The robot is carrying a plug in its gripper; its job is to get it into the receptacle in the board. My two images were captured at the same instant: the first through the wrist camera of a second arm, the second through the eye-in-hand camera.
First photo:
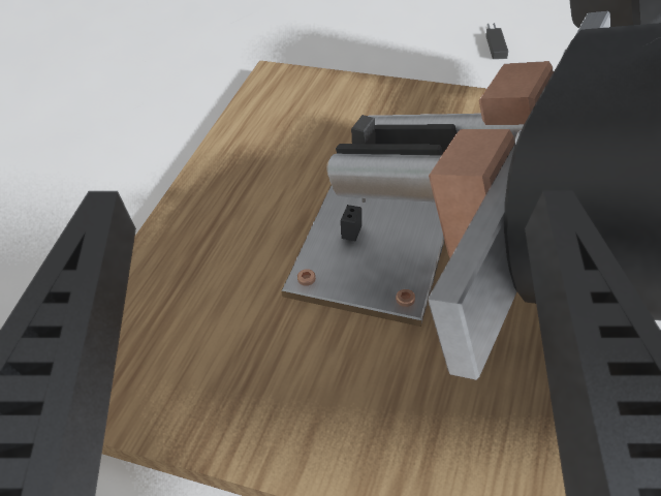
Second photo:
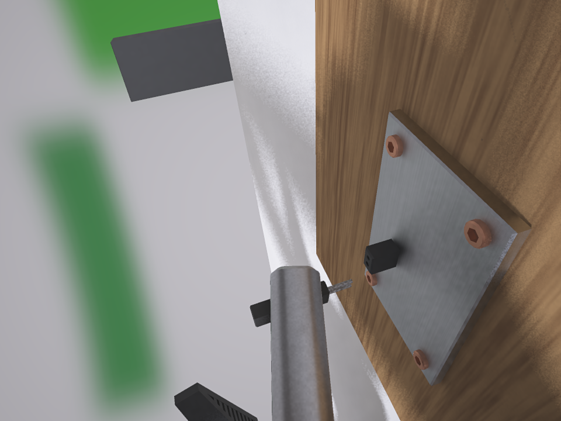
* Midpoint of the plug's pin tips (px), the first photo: (365, 198)
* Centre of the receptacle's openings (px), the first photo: (351, 212)
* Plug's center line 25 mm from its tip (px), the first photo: (363, 125)
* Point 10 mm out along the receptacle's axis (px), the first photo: (349, 186)
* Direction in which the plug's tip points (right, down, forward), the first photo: [0.07, 0.66, 0.75]
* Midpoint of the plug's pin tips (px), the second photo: (351, 282)
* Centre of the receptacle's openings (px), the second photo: (367, 261)
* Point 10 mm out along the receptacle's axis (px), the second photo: (332, 272)
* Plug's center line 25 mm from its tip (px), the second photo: (256, 315)
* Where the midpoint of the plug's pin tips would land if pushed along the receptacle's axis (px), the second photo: (375, 274)
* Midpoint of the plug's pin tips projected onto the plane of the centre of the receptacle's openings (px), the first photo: (366, 216)
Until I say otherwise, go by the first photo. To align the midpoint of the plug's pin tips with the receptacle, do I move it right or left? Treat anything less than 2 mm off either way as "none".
Left
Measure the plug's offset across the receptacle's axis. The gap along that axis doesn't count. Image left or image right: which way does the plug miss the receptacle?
Image right
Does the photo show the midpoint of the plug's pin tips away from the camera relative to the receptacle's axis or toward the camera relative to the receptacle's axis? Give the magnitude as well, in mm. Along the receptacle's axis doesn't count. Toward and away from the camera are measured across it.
Toward, 1.6 mm
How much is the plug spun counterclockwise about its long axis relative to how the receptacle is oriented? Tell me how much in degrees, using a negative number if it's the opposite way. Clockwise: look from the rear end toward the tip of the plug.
-10
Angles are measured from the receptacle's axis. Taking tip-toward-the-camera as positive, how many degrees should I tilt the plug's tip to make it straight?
2 degrees
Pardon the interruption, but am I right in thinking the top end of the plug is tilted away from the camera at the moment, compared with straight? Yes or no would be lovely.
No
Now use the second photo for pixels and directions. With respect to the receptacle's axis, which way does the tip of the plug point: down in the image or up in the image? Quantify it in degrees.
Up, 1°
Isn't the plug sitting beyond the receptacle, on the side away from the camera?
No
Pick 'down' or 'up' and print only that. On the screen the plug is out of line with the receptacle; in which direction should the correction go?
up
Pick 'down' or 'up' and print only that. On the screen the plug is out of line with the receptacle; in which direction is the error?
down
